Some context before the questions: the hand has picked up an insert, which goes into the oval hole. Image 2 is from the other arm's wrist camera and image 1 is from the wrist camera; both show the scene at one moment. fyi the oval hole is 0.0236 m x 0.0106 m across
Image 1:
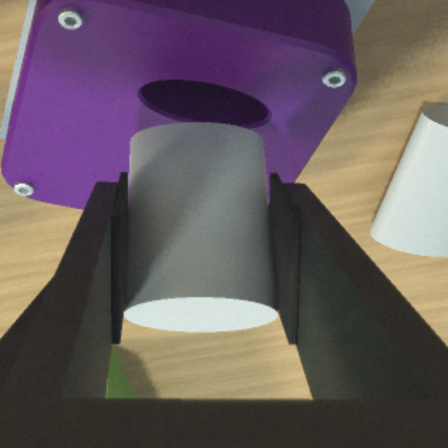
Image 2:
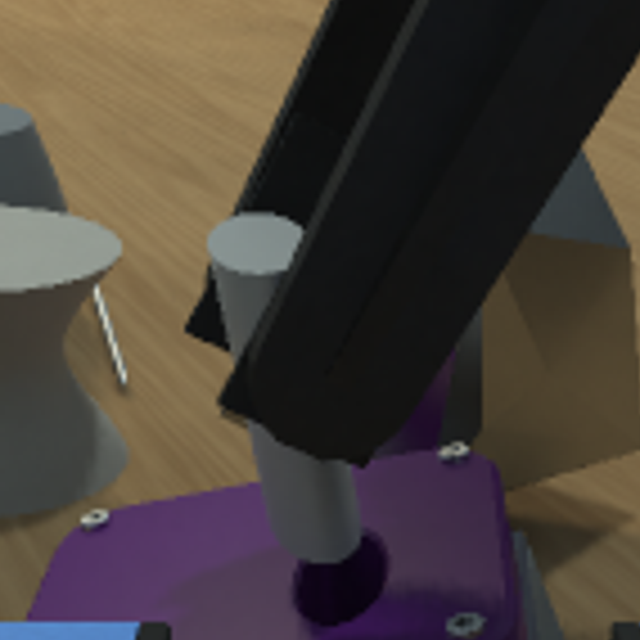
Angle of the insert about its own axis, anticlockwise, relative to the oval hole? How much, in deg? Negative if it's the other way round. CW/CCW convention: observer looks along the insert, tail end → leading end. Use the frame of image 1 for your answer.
+15.1
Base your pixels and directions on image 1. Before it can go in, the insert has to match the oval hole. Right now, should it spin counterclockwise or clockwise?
clockwise
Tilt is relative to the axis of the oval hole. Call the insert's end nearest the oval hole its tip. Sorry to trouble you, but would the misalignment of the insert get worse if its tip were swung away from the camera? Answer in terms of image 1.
Yes
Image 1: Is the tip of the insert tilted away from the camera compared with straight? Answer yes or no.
yes
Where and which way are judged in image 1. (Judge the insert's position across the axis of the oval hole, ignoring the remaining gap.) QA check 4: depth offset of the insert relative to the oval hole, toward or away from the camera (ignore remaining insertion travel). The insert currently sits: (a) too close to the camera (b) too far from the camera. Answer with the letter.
b
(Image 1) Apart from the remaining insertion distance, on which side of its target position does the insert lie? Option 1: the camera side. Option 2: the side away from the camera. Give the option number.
2
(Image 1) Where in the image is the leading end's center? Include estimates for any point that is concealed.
[196, 141]
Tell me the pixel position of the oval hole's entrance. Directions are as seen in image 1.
[205, 105]
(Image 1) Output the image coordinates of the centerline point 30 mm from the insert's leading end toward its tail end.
[200, 290]
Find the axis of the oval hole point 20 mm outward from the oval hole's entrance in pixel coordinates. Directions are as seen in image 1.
[202, 197]
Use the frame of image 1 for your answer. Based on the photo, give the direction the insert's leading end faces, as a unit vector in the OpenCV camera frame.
[0.00, -0.75, 0.66]
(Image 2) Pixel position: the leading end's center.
[313, 519]
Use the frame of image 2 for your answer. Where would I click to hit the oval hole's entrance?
[340, 573]
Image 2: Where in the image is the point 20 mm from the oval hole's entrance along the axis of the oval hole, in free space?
[302, 420]
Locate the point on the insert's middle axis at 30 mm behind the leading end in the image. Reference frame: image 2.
[264, 279]
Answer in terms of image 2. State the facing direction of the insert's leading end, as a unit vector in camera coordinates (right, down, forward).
[0.19, 0.88, 0.44]
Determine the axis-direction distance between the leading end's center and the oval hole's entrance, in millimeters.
7 mm
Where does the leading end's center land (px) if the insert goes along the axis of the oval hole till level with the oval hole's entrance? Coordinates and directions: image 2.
[327, 572]
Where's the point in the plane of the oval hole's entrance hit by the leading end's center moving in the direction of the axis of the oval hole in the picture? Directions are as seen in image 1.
[197, 110]
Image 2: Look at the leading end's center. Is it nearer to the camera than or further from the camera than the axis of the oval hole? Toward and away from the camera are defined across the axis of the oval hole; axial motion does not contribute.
further
